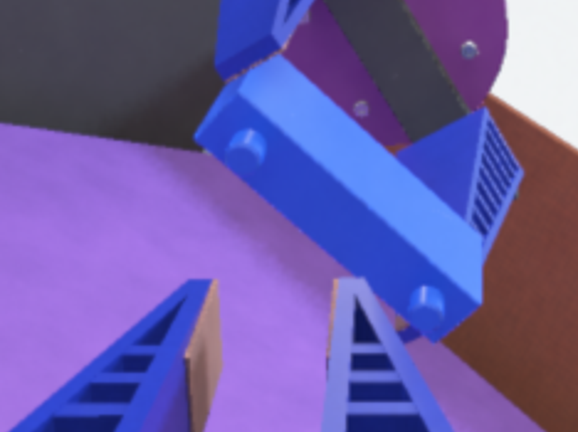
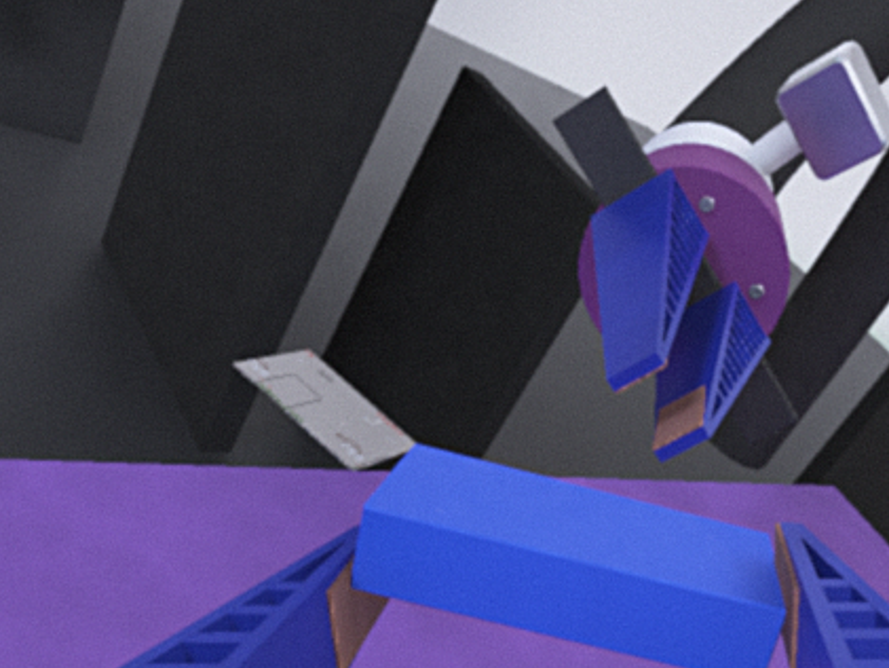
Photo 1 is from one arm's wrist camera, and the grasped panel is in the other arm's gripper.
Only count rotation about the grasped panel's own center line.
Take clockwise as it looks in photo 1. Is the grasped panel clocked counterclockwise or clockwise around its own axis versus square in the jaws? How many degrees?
counterclockwise, 16°

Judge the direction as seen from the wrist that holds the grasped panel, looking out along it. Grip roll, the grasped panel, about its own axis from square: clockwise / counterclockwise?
clockwise

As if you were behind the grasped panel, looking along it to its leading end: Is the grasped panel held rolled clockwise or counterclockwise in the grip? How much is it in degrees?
clockwise, 16°
